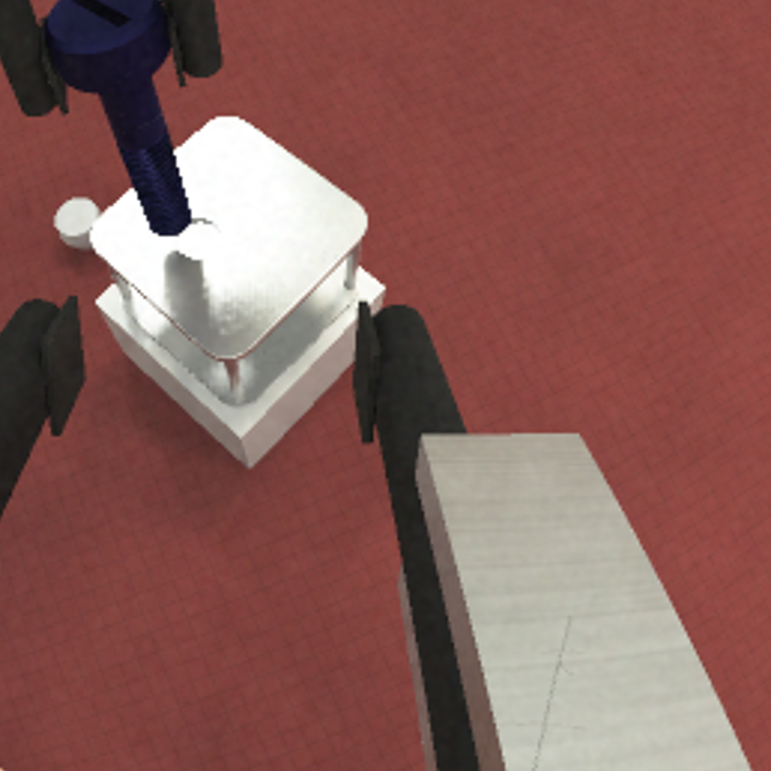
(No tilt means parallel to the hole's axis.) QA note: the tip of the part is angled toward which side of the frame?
Right

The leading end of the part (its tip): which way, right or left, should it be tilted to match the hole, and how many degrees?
Left, 2°

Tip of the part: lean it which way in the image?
Left

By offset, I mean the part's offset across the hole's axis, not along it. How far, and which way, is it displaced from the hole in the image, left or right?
8 mm left

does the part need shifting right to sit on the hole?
yes

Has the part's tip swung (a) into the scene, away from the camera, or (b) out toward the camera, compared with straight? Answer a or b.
b

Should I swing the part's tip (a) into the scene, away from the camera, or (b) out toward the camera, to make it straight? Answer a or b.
a

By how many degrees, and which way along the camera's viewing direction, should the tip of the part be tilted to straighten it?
6° away from the camera
